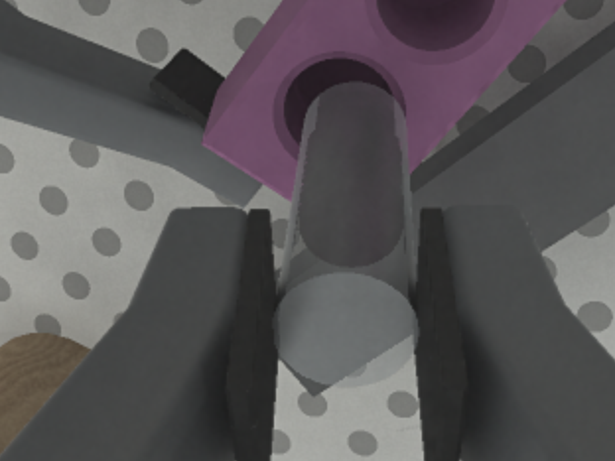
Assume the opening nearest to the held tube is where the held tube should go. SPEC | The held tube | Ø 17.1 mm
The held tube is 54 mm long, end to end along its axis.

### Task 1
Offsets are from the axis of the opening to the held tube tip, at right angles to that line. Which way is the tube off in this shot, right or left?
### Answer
It's off to the right.

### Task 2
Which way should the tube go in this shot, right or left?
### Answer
It should go left.

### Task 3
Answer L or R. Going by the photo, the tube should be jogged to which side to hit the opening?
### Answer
L

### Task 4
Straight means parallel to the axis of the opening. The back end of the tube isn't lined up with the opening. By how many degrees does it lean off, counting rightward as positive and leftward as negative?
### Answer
-2°

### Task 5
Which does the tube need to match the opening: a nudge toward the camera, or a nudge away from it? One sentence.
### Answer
It needs a nudge toward the camera.
